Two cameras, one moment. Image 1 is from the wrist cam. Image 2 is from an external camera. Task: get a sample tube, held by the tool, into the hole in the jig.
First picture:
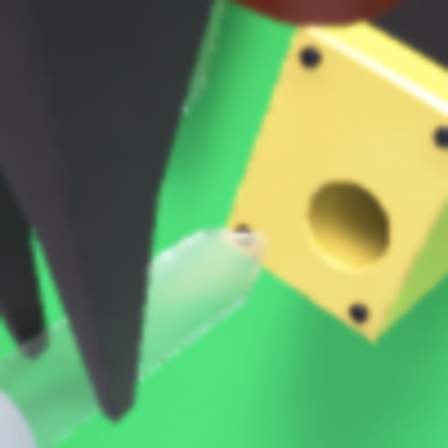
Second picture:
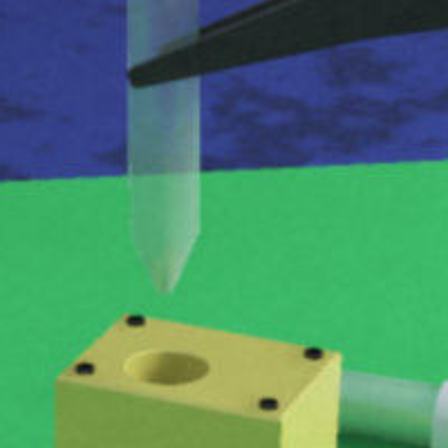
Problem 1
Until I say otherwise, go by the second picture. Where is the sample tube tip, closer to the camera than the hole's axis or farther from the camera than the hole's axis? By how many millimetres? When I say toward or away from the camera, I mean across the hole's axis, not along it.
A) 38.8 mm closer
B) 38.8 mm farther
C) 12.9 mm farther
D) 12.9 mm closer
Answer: C
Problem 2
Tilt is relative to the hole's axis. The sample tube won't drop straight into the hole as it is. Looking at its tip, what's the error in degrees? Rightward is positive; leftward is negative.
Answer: +2°
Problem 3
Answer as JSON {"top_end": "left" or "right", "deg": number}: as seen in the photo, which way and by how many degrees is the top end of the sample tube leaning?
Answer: {"top_end": "left", "deg": 2}
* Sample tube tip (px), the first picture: (259, 241)
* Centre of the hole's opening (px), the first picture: (347, 225)
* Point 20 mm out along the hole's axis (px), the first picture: (300, 258)
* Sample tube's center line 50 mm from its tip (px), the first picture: (103, 349)
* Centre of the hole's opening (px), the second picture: (166, 366)
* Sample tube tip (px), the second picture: (164, 290)
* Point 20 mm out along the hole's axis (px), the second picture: (168, 291)
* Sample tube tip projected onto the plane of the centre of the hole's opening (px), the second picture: (162, 345)
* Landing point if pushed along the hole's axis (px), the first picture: (295, 218)
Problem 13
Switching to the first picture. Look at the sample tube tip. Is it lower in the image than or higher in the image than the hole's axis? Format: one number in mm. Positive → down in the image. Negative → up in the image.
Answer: -7.6
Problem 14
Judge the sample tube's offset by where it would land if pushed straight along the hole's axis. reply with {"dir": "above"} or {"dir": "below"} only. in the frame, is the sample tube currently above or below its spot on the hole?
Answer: {"dir": "above"}
